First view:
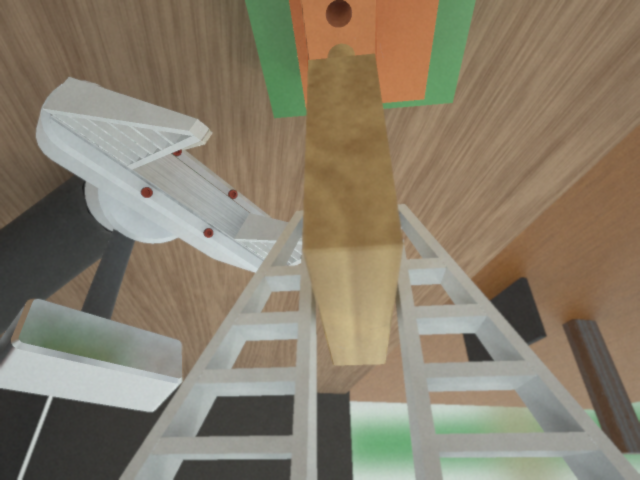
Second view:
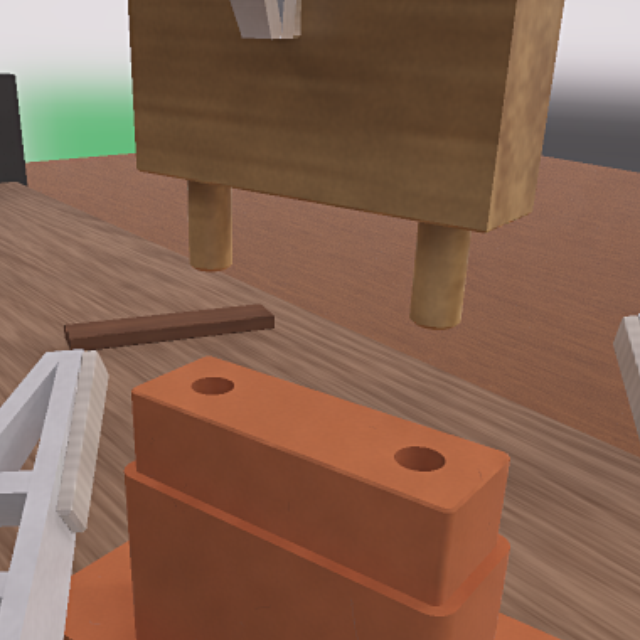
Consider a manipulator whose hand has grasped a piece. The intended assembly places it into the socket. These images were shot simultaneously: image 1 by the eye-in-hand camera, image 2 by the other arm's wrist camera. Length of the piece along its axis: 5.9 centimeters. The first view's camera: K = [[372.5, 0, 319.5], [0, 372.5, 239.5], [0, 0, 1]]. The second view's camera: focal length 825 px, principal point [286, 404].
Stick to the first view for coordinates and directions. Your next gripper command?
It's lined up and straight, so push it straight in.

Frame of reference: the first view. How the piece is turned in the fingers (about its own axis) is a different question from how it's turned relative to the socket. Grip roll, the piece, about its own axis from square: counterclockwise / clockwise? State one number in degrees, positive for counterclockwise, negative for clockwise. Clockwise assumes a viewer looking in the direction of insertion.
0.0
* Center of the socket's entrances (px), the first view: [342, 79]
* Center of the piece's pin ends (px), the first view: [345, 121]
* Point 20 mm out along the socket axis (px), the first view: [345, 121]
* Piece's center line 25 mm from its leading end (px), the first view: [348, 189]
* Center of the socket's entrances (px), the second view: [307, 419]
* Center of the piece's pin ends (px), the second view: [312, 292]
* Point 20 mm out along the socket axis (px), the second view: [312, 292]
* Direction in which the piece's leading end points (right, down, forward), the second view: [-0.02, 0.90, 0.43]
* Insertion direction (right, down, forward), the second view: [-0.02, 0.90, 0.43]
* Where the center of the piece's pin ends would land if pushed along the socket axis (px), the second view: [307, 419]
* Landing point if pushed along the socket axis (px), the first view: [342, 79]
